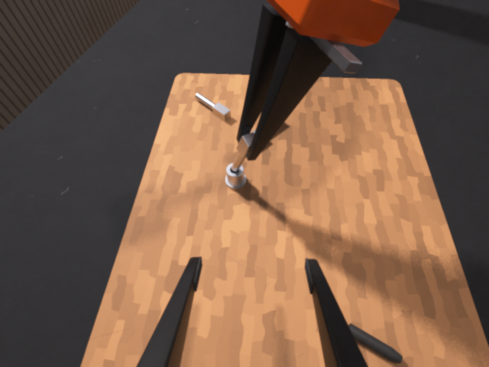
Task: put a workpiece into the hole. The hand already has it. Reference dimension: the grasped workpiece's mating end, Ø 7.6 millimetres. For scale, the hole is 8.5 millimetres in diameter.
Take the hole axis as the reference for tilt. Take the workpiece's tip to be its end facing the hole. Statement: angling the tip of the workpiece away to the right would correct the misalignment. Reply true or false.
true
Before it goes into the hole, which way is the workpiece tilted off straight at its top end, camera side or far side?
Camera side
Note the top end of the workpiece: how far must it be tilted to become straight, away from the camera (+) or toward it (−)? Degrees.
12°
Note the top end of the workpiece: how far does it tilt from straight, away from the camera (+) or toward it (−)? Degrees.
-12°
